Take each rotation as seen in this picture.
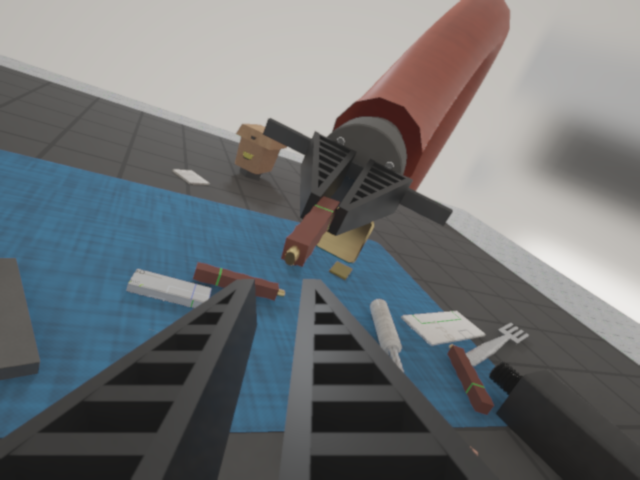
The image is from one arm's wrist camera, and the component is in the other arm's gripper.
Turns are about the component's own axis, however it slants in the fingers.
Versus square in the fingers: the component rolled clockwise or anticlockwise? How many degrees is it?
anticlockwise, 8°
